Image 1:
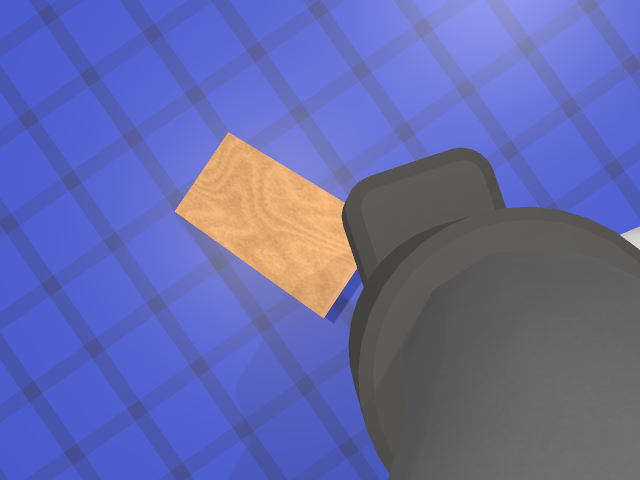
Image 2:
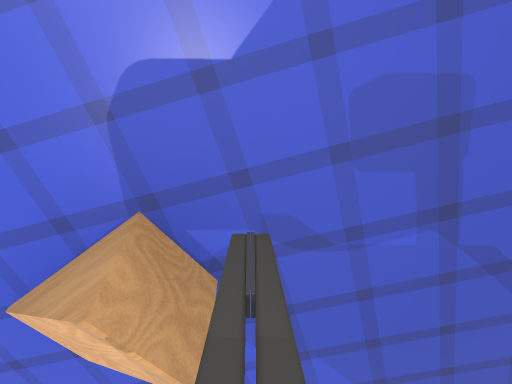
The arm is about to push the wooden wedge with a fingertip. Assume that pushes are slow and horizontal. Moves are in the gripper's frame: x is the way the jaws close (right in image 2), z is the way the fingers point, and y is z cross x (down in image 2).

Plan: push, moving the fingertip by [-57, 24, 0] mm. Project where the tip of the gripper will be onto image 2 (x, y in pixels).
[86, 297]

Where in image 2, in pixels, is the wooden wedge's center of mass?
[117, 313]

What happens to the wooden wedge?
It slides, and turns counterclockwise by about 30° (seen from above).

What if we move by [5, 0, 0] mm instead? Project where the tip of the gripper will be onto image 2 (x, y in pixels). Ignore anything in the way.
[266, 243]

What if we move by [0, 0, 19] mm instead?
[250, 209]

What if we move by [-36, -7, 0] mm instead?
[133, 224]

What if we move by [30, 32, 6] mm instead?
[328, 300]

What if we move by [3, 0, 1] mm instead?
[260, 241]

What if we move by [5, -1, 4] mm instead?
[266, 234]
